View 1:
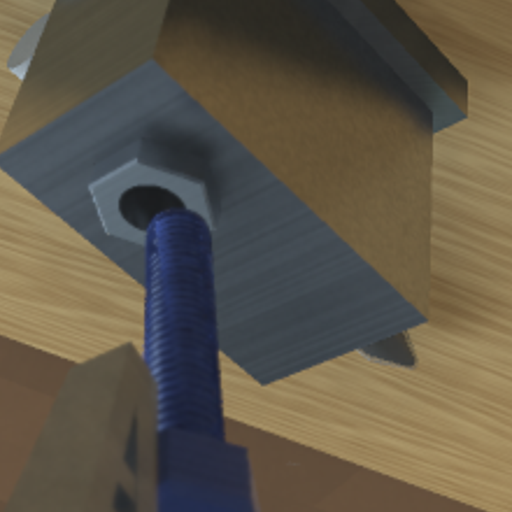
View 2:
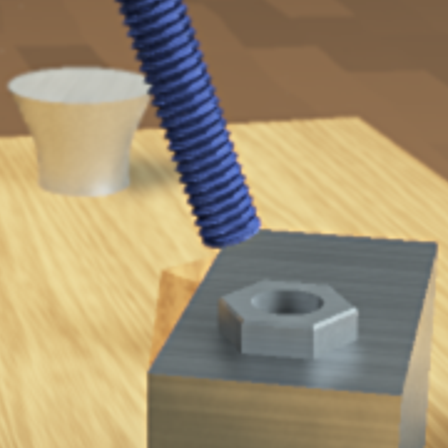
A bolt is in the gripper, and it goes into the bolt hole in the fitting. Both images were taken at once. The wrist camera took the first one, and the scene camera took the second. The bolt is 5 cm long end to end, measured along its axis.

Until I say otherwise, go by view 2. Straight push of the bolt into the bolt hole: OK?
Not yet. Tilt the bolt's tail end 19 degrees right and 3 degrees to the far side, pivoting on its tip. Move the bolt 7.1 mm right and 0.6 mm to the near side. Then guide it straight in.
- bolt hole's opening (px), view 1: (152, 209)
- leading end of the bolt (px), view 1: (178, 234)
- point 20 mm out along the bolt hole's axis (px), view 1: (121, 332)
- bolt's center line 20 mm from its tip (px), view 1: (180, 332)
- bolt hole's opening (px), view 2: (287, 302)
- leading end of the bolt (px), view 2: (232, 235)
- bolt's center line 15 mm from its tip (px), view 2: (192, 122)
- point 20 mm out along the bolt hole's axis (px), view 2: (292, 145)
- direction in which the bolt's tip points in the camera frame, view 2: [0.31, 0.86, 0.40]
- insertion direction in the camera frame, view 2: [-0.02, 0.92, 0.39]
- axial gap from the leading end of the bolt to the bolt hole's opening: 8.4 mm
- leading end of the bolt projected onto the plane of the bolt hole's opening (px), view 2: (230, 299)
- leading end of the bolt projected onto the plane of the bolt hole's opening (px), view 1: (189, 185)
